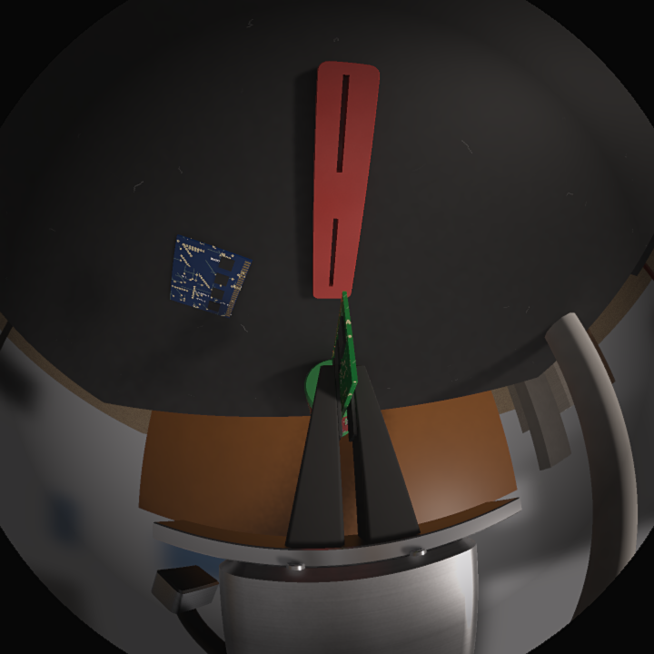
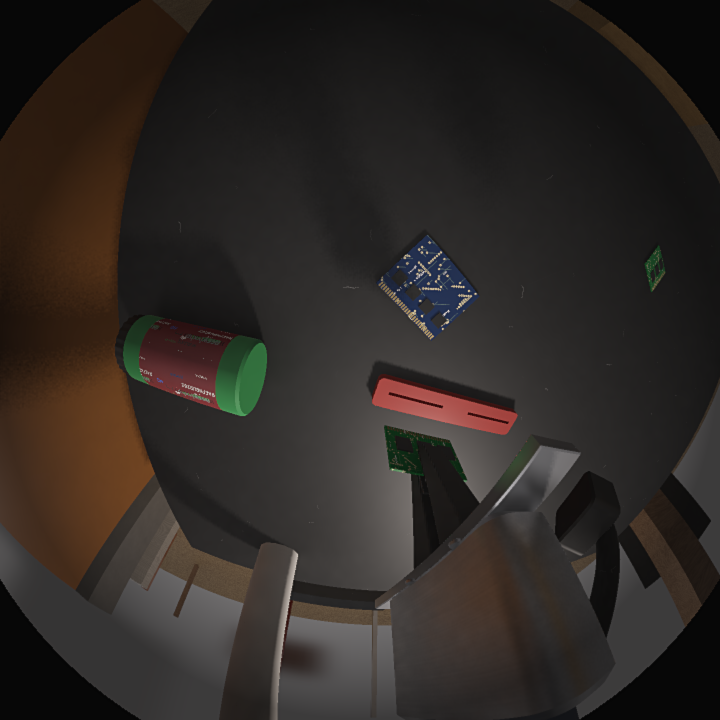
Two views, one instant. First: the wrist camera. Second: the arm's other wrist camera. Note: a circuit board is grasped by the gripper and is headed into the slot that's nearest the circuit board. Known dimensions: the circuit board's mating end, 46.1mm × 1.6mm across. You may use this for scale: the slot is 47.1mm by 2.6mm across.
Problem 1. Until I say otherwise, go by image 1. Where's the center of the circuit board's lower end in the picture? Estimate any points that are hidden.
(338, 329)

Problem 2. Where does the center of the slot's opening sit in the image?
(333, 255)

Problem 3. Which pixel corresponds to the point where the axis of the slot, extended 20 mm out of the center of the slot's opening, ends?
(336, 278)

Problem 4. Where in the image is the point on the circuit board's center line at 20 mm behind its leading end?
(341, 368)

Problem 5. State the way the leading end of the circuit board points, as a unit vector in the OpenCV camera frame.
[-0.03, -0.77, 0.64]

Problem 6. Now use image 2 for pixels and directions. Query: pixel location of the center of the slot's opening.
(416, 400)

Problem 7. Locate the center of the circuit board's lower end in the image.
(418, 434)

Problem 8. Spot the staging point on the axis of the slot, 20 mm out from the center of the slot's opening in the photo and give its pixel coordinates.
(421, 414)

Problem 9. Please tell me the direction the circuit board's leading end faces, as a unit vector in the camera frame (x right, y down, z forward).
[0.00, -0.35, 0.94]

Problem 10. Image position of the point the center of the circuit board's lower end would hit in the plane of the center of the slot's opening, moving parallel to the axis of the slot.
(408, 397)

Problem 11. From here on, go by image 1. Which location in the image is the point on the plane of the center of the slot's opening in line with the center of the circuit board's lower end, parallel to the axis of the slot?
(330, 266)

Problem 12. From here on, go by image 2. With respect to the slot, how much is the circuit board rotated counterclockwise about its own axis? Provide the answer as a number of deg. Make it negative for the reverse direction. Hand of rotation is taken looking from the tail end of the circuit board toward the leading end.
-2

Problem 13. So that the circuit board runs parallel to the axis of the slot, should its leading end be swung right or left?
right

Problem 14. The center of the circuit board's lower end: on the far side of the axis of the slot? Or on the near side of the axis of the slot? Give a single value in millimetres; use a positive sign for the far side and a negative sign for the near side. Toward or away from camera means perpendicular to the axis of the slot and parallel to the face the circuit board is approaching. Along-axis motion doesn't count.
-5.0

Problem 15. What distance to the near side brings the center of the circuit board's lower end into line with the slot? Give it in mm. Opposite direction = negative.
-5.0

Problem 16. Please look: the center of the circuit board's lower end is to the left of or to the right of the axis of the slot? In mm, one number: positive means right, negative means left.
-5.4

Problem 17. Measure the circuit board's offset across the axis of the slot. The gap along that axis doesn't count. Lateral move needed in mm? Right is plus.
5.4 mm

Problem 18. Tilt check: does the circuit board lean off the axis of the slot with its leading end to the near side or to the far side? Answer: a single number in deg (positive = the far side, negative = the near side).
0
